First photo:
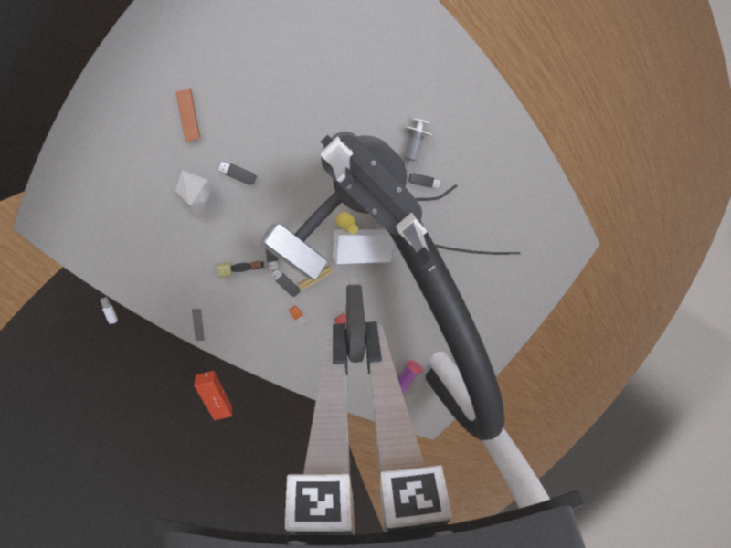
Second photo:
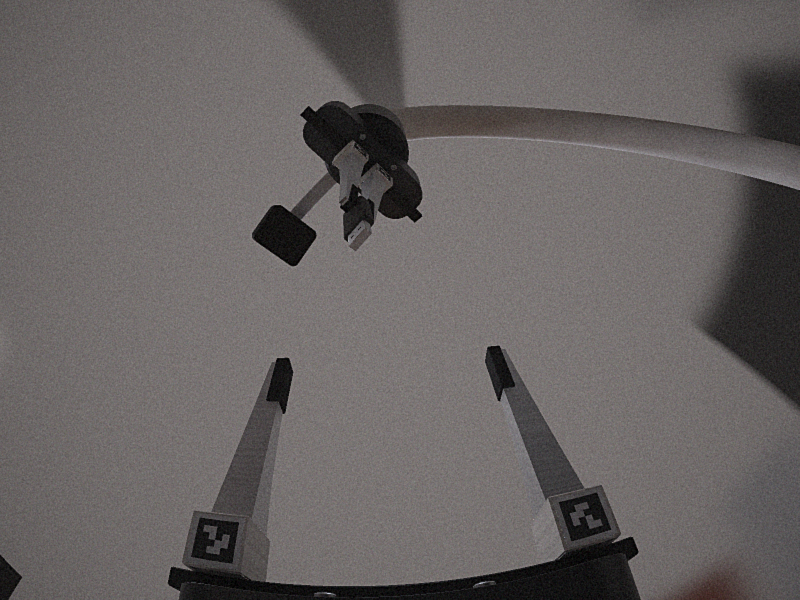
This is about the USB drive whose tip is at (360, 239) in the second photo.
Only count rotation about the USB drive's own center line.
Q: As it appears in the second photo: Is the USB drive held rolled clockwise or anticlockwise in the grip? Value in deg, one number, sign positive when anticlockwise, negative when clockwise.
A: 4
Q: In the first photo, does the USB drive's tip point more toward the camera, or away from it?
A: away
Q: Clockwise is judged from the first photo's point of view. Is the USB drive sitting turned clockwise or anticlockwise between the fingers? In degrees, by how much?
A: 4 degrees clockwise
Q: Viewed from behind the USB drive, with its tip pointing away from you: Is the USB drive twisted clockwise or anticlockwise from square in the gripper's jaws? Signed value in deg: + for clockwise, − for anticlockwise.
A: 4
